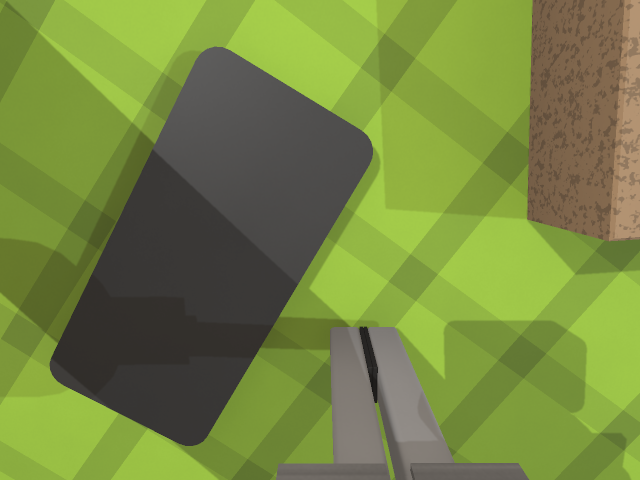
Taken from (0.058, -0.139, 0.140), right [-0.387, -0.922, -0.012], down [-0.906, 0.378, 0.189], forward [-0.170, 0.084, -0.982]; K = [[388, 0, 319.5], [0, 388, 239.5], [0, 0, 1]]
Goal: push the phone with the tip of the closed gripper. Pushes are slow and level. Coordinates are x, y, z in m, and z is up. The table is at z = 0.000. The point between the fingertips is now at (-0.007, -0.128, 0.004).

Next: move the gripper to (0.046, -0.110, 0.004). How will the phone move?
It slides, and turns counterclockwise by about 25° (seen from above).
